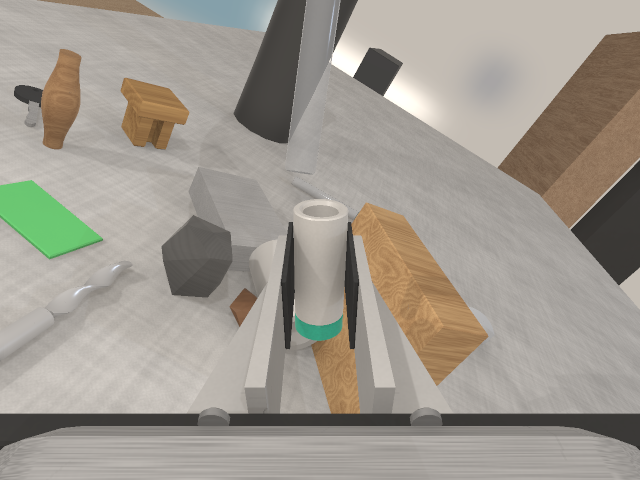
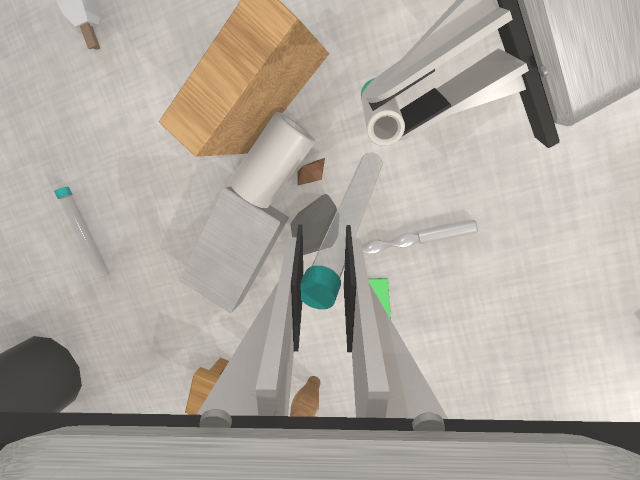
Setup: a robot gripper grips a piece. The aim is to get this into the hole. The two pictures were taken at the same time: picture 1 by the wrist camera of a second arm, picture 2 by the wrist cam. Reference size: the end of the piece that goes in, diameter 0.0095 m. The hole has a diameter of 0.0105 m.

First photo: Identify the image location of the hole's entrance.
(320, 208)
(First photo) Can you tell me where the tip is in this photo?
(299, 172)
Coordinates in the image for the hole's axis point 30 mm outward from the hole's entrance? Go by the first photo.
(322, 100)
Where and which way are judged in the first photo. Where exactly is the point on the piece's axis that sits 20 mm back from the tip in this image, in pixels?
(309, 104)
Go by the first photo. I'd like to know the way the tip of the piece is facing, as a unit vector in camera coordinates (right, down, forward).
[-0.15, 0.97, 0.22]
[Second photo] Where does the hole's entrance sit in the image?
(385, 129)
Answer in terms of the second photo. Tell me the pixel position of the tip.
(372, 161)
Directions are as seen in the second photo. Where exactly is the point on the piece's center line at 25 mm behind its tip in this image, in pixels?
(358, 193)
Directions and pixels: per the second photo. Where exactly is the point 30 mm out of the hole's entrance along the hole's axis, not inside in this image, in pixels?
(394, 163)
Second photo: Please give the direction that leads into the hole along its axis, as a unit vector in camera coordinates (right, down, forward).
[0.02, -0.63, 0.78]
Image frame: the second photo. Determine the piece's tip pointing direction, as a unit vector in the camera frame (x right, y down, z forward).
[0.29, -0.62, 0.73]
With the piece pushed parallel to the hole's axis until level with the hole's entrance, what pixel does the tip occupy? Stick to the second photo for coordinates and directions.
(370, 153)
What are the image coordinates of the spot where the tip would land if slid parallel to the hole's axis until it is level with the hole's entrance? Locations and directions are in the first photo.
(300, 194)
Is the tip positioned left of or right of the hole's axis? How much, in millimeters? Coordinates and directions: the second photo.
9 mm left
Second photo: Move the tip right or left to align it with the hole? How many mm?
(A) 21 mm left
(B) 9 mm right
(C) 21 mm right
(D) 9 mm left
B
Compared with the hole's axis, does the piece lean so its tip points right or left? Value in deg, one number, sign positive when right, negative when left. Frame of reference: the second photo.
+16
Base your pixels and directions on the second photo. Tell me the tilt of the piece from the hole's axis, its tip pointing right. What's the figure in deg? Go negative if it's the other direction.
+16
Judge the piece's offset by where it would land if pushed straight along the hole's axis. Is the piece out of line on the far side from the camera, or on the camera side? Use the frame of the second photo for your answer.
On the far side from the camera, 9 mm.
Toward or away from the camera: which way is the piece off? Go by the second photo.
Away from the camera
